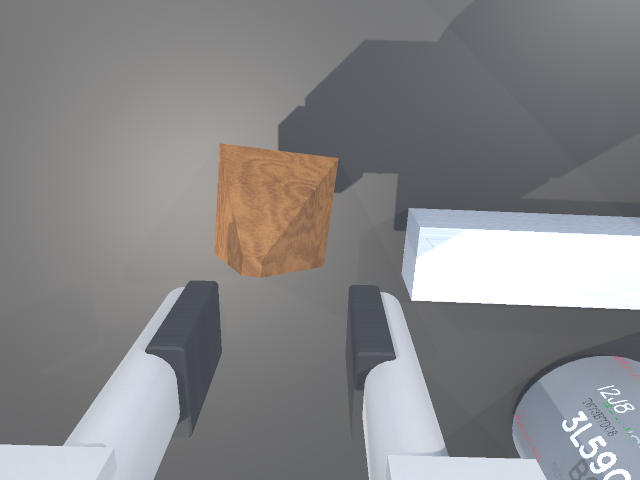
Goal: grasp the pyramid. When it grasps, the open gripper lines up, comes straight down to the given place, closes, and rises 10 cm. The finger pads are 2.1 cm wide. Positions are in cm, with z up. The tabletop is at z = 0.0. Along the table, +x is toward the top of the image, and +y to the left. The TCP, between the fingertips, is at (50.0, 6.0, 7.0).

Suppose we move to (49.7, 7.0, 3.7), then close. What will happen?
It's held firmly, and lifts cleanly.
